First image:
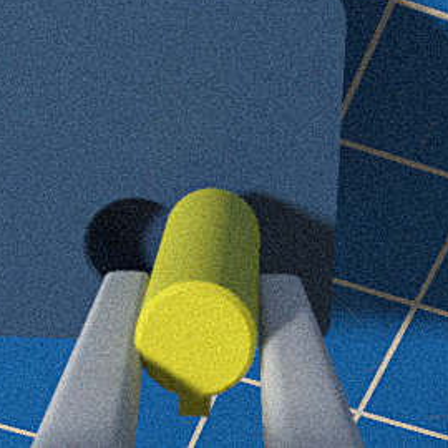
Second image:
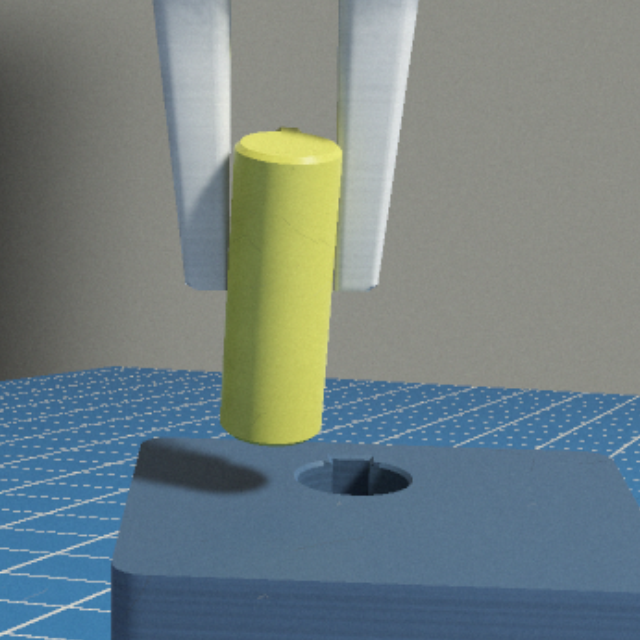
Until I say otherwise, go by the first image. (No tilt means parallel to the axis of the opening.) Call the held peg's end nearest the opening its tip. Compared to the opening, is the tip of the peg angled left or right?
Right.
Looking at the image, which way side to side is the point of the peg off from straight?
Right
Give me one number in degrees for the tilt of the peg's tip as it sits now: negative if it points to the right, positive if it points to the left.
-2.3°
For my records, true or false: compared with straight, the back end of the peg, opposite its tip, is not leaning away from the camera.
True
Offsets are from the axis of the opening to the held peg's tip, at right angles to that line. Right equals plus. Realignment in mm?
-10.7 mm
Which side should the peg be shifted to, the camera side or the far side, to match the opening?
The far side, 7.7 mm.
